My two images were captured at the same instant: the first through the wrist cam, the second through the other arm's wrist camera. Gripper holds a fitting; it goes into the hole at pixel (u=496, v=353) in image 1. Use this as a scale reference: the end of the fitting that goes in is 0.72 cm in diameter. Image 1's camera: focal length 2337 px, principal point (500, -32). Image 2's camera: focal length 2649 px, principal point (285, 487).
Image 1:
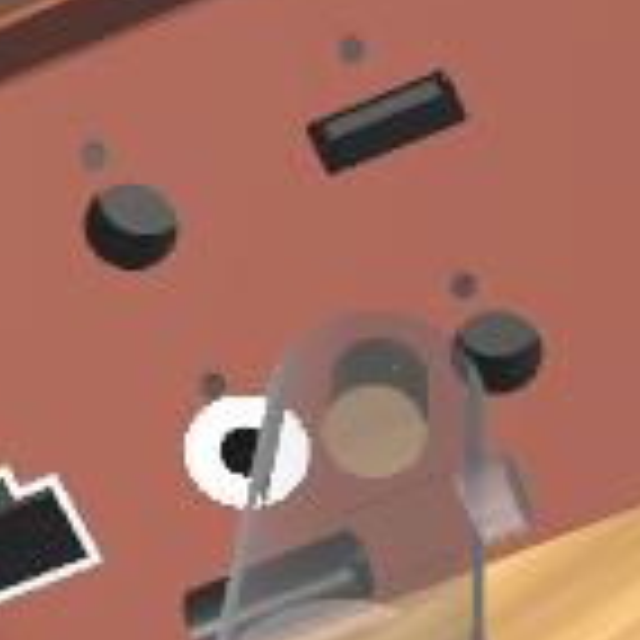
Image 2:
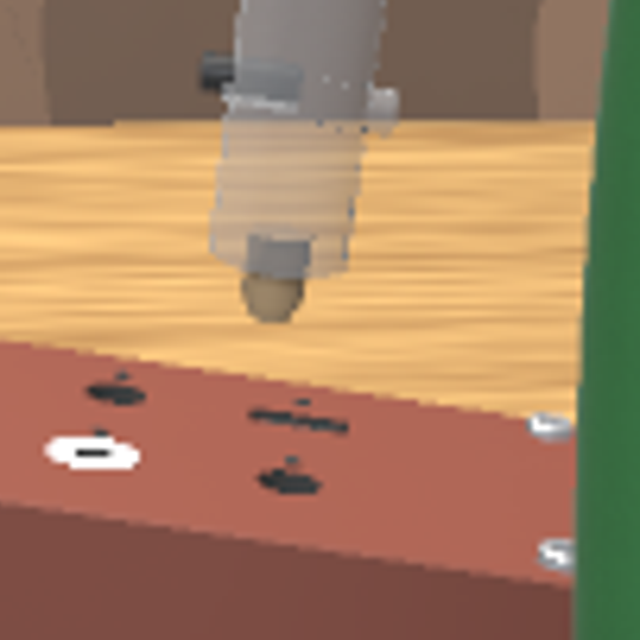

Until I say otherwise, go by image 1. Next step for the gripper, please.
Move the fitting 9 mm to the right and 6 mm further from the camera. Then guide it straight in.
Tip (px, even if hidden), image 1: (381, 366)
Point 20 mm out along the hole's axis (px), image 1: (496, 476)
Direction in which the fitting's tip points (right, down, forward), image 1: [0.00, -0.29, 0.96]
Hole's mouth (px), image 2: (288, 482)
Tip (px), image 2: (269, 317)
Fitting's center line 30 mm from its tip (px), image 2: (305, 59)
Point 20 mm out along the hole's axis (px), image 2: (313, 314)
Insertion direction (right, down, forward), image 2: [-0.14, 0.93, 0.35]
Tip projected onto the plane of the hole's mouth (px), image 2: (250, 447)
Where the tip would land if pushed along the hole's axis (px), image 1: (391, 275)
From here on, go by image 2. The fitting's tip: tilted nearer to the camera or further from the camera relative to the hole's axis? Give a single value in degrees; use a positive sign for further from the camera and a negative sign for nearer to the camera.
0.0
